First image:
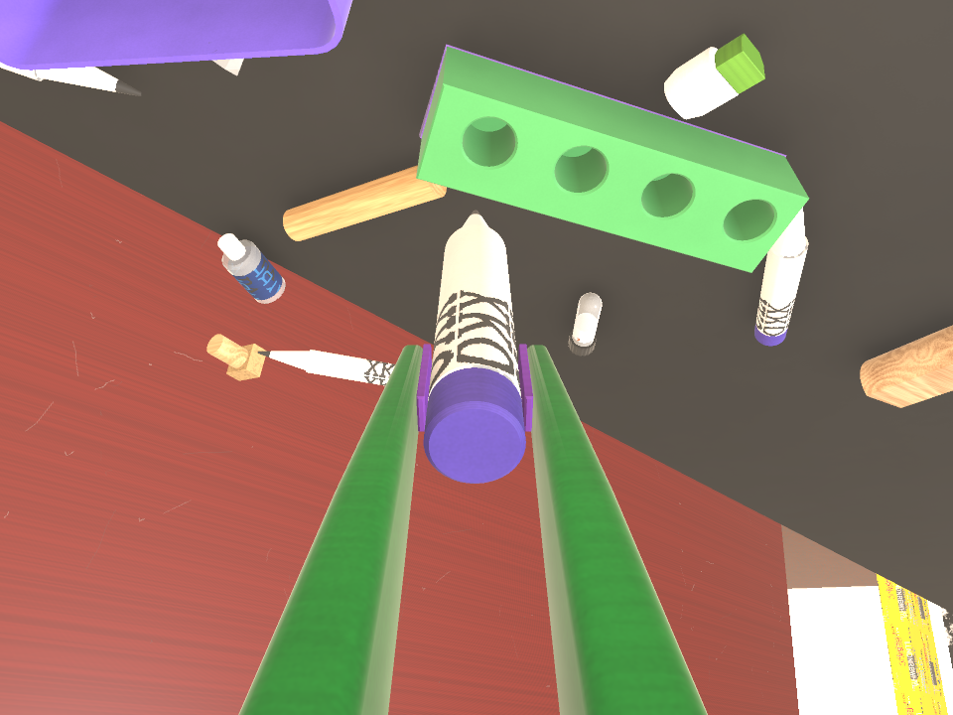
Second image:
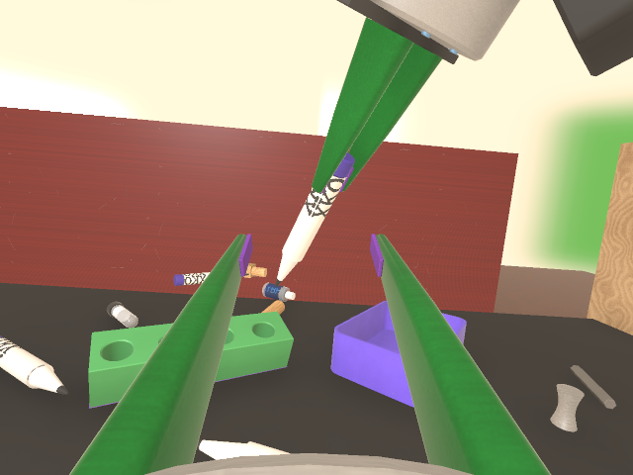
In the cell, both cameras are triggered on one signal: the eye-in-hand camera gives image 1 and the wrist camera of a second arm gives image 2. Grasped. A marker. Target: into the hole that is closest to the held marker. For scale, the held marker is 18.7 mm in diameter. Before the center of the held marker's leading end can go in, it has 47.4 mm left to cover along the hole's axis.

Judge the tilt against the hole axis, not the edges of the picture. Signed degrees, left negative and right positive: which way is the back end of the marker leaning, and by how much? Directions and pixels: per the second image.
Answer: +11°

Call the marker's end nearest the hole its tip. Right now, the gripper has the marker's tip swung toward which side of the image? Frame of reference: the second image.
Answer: Left

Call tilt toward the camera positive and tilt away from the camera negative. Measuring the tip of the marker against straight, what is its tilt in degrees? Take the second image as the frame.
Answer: -12°

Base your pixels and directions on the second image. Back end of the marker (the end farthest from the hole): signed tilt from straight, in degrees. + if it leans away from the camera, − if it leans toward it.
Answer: -12°

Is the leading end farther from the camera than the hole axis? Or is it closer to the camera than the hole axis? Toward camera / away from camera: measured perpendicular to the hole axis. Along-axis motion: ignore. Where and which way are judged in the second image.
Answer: farther
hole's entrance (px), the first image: (488, 143)
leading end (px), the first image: (475, 212)
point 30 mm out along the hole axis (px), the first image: (488, 184)
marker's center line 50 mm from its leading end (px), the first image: (475, 266)
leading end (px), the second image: (276, 285)
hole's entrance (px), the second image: (263, 329)
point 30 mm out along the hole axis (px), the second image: (269, 303)
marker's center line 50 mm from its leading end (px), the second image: (296, 245)
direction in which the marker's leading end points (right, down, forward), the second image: [-0.40, 0.74, 0.55]
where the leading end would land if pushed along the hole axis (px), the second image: (267, 327)
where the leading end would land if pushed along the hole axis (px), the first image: (477, 145)
